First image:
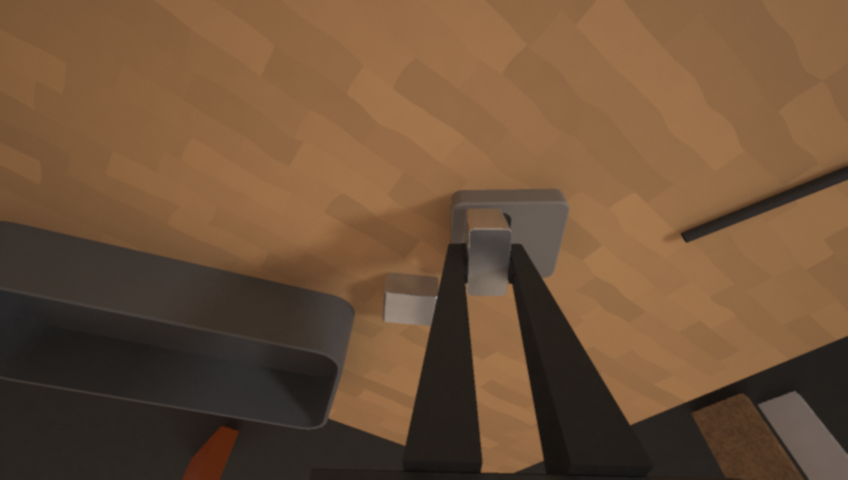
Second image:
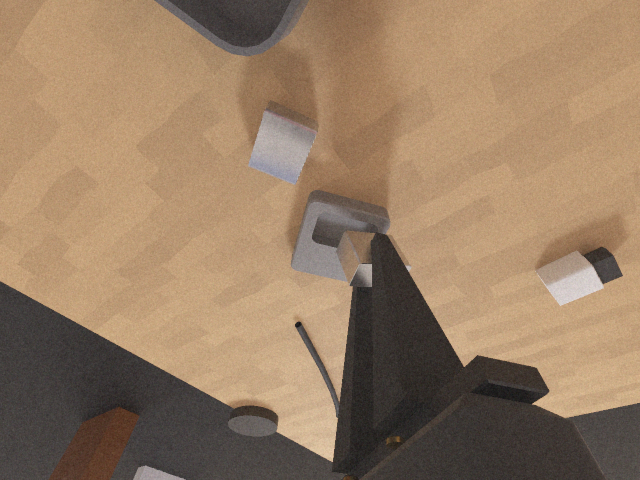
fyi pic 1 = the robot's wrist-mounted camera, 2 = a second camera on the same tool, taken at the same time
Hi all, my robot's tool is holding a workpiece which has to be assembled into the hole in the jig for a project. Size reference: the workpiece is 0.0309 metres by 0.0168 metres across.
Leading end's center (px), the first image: (482, 239)
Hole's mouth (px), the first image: (485, 242)
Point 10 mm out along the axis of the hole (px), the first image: (487, 255)
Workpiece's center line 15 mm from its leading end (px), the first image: (485, 252)
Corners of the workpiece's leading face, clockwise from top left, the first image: (465, 208), (502, 208), (497, 268), (463, 268)
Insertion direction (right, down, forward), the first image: [0.03, -0.62, 0.78]
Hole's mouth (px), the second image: (344, 234)
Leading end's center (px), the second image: (364, 243)
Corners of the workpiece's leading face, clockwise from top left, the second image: (344, 230), (393, 234), (381, 256), (334, 253)
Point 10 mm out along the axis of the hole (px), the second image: (345, 244)
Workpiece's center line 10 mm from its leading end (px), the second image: (370, 255)
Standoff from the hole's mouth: 10 mm
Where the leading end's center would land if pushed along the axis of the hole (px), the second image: (362, 233)
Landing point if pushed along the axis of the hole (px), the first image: (480, 226)
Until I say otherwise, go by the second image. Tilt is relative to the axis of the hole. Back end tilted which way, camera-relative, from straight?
Away from the camera.
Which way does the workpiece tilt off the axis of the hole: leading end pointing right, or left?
Left
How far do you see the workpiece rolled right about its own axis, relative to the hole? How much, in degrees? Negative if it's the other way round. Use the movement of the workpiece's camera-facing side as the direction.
+1
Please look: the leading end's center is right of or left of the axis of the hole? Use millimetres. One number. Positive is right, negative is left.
+11
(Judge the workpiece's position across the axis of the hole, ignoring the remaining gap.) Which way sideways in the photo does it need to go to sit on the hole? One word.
left
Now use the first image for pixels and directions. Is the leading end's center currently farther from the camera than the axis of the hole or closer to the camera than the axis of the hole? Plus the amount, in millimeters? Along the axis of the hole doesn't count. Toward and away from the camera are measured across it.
11 mm closer
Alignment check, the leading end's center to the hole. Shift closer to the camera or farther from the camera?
Farther
